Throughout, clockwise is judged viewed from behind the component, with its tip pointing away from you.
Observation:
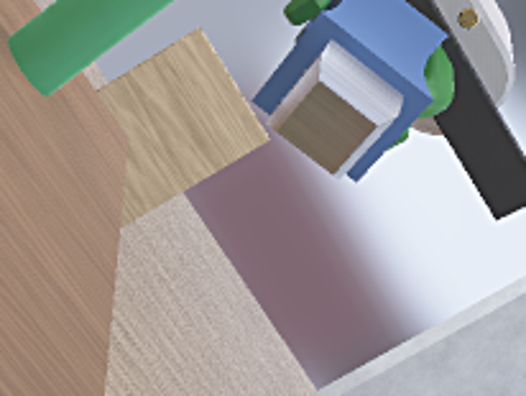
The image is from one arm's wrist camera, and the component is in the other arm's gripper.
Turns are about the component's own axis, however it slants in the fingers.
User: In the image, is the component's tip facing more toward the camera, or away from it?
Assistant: Toward

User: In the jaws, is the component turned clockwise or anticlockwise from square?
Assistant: Clockwise

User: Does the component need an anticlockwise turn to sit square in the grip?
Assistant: Yes
